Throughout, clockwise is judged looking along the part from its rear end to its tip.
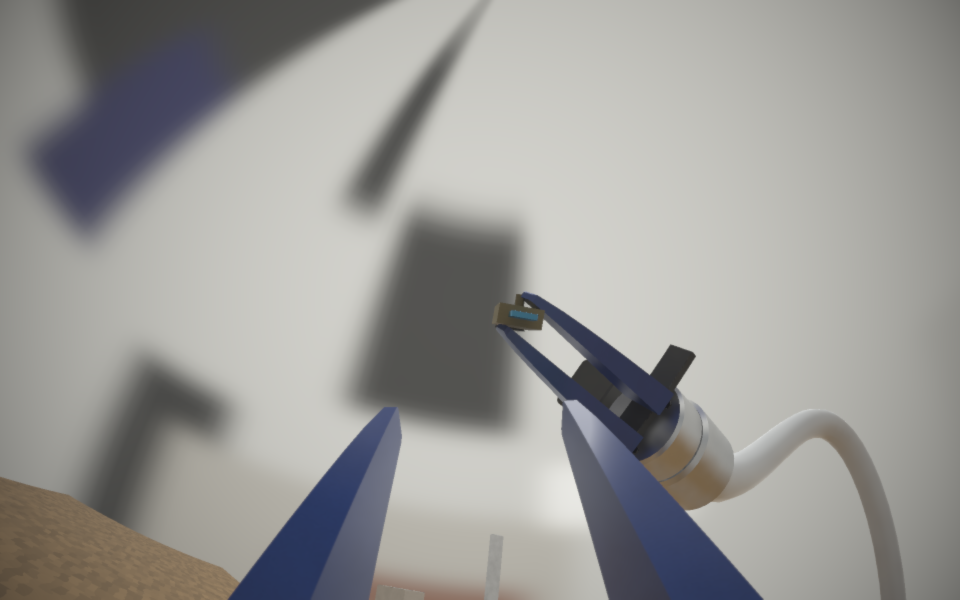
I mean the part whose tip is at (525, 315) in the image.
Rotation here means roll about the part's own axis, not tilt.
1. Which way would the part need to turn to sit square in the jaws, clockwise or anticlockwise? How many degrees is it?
28° anticlockwise
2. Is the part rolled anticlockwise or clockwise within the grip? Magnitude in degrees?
28° clockwise
